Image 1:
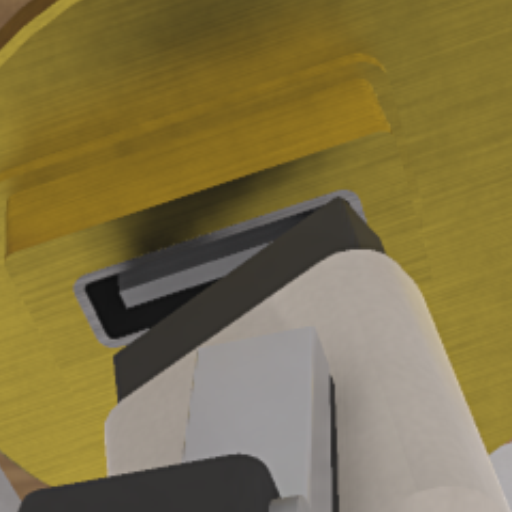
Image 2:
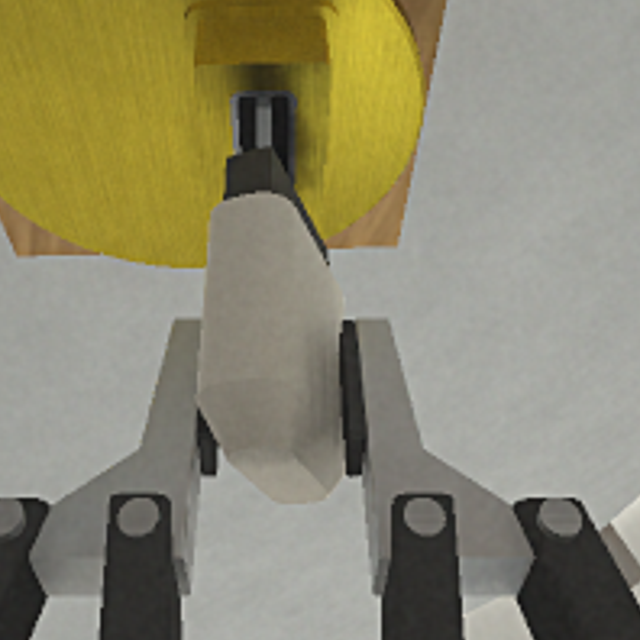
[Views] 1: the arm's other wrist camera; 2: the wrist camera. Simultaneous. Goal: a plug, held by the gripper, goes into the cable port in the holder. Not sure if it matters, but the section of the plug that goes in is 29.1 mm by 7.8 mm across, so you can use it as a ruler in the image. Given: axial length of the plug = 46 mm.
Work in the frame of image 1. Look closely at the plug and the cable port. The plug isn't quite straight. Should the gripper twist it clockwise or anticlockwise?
clockwise
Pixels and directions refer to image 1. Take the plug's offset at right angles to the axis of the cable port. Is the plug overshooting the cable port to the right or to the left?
right
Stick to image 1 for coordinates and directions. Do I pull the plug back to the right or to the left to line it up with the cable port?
left
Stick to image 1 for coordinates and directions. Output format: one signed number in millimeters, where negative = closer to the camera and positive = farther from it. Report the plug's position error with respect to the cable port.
-2.7
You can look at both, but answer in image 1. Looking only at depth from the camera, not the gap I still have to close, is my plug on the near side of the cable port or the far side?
It's on the near side.
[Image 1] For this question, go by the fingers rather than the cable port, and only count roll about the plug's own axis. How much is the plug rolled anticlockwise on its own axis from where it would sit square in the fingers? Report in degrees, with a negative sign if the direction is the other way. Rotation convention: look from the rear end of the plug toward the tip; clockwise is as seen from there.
20.6
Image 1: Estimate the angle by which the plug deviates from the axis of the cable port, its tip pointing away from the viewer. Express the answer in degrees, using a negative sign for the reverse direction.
-1.8
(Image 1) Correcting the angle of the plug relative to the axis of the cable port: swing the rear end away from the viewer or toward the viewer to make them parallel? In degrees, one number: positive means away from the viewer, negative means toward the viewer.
-1.8
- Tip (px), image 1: [244, 298]
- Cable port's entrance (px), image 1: [226, 270]
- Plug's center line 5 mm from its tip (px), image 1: [252, 330]
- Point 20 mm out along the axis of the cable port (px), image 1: [251, 391]
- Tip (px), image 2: [280, 207]
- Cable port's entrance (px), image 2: [264, 162]
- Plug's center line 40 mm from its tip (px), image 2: [280, 432]
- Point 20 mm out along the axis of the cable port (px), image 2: [267, 253]
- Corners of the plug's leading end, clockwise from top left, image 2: [224, 156], [271, 143], [329, 251], [289, 260]
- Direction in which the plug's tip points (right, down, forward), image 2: [0.00, -0.80, 0.61]
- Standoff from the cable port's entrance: 9.1 mm
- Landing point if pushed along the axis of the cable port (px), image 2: [279, 168]
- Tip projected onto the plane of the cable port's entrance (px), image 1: [233, 248]
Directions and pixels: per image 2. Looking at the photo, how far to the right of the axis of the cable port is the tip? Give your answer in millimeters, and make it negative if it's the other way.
2.5
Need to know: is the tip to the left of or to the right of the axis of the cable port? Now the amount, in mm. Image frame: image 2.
Right, 2.5 mm
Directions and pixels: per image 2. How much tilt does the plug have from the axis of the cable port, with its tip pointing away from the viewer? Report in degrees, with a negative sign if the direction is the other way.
-0.4
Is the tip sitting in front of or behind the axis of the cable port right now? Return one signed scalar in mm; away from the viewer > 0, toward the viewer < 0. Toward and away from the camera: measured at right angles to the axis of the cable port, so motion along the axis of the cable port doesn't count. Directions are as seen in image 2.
1.7
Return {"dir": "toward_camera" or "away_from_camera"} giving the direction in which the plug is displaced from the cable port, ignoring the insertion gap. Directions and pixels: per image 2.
{"dir": "away_from_camera"}
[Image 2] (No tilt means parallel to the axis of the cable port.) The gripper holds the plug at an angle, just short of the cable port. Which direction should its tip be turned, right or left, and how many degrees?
Left, 1.9 degrees
